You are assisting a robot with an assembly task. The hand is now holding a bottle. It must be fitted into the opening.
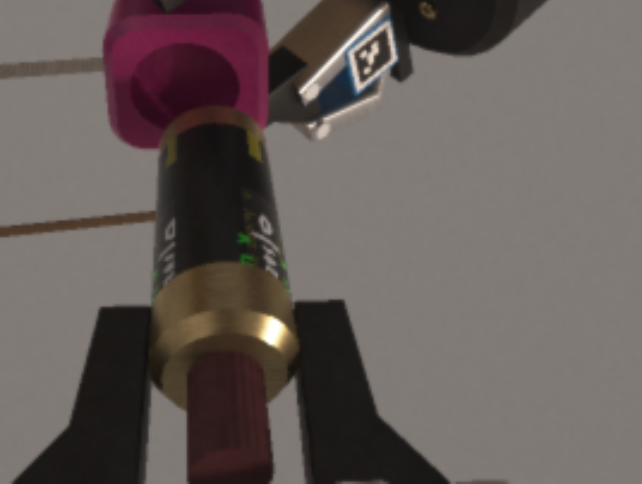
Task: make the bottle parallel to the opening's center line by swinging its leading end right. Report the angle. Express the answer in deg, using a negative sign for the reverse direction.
2.1
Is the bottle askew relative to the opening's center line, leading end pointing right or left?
left
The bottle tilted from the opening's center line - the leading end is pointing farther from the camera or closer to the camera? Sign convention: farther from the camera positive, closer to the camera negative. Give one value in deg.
0.9
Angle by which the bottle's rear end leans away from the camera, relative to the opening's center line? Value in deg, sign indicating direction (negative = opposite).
-0.9
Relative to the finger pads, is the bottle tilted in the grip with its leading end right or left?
left
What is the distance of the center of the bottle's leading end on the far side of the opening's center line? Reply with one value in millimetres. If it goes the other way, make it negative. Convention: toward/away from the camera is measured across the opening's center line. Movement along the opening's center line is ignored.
7.6
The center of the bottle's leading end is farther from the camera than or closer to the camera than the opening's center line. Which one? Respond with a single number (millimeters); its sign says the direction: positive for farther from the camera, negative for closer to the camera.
7.6
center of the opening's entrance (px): (184, 89)
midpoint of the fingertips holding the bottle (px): (222, 321)
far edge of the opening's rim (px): (184, 132)
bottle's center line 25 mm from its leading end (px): (218, 244)
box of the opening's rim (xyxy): [129, 43, 239, 132]
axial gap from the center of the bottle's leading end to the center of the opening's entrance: 7.3 mm
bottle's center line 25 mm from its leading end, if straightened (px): (212, 246)
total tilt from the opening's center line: 2.3°
